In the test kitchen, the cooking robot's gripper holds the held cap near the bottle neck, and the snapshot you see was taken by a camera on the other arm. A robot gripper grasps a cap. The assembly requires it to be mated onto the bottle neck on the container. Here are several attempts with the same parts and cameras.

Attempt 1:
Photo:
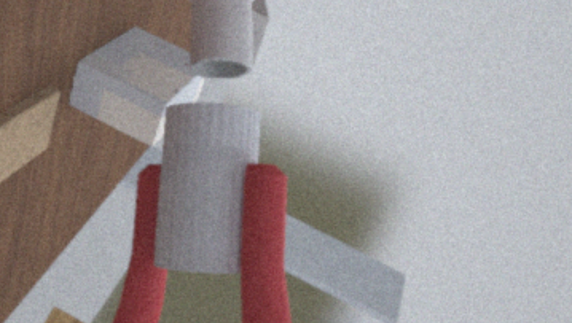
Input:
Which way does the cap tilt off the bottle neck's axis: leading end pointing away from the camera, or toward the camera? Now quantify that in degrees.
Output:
toward, 6 degrees
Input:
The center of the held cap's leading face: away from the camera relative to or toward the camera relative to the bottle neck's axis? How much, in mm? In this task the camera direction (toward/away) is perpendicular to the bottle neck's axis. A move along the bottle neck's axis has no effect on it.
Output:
toward, 0.6 mm
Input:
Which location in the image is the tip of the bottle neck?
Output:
(221, 69)

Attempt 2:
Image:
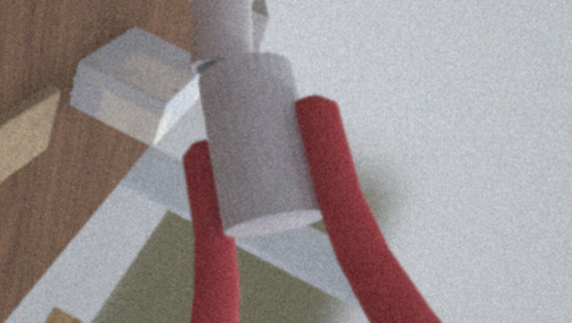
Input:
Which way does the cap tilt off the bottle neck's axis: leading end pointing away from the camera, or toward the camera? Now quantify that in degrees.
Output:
away, 6 degrees
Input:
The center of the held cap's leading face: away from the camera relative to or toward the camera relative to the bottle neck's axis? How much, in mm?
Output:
toward, 2.6 mm
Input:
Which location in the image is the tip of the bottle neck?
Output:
(221, 69)

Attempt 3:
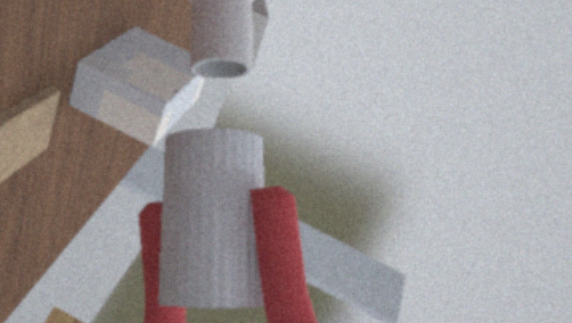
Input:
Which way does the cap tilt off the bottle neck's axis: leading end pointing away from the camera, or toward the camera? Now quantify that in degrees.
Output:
0 degrees
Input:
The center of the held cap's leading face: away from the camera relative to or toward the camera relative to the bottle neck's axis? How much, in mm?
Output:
toward, 2.6 mm
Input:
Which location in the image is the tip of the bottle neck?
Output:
(221, 69)
